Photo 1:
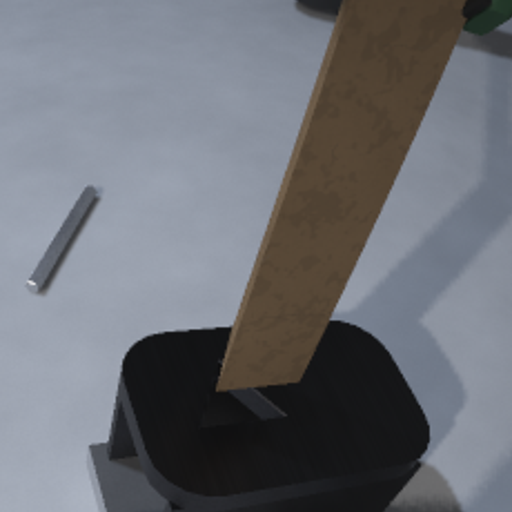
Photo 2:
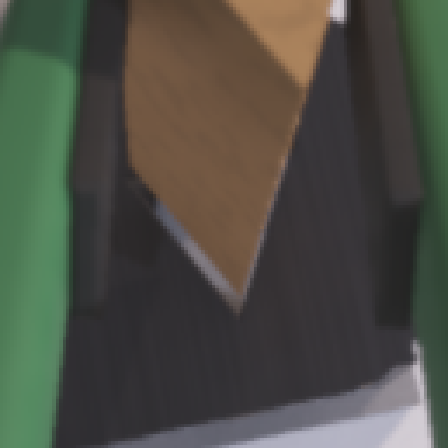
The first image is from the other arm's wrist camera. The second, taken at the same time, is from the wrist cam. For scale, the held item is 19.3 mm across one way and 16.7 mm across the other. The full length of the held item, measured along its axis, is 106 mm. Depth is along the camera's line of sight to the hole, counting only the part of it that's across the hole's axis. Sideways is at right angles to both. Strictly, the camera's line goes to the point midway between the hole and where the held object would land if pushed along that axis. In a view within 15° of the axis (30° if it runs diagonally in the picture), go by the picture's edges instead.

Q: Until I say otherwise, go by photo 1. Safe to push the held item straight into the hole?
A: Yes. It's lined up and straight, so slide it straight in.
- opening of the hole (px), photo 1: (235, 400)
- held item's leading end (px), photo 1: (249, 366)
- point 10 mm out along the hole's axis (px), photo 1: (247, 371)
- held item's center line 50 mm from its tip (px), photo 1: (326, 168)
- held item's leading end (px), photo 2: (221, 197)
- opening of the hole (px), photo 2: (219, 212)
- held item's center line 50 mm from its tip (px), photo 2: (237, 103)
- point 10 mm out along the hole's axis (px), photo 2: (222, 198)
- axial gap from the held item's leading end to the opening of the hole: 11 mm
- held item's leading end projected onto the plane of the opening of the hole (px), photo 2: (219, 213)
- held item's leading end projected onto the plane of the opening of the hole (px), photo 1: (236, 399)
